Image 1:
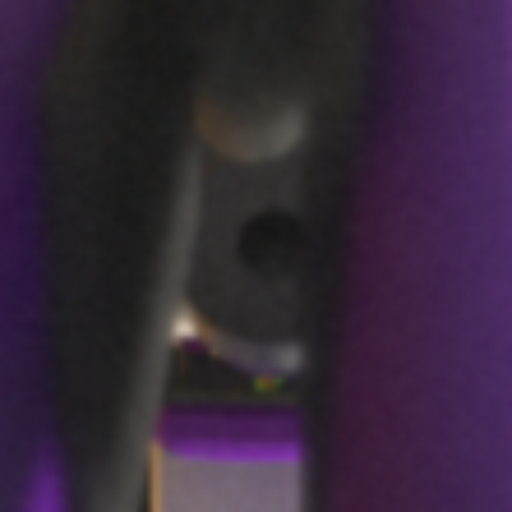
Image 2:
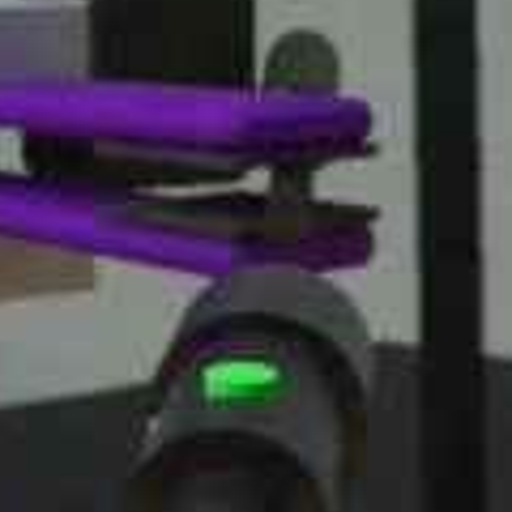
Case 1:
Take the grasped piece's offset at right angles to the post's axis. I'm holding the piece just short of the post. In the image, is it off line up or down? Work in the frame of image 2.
up
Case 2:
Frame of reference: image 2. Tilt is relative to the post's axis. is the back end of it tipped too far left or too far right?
left
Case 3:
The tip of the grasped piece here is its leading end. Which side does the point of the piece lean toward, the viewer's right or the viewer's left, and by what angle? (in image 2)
The viewer's right, 3°
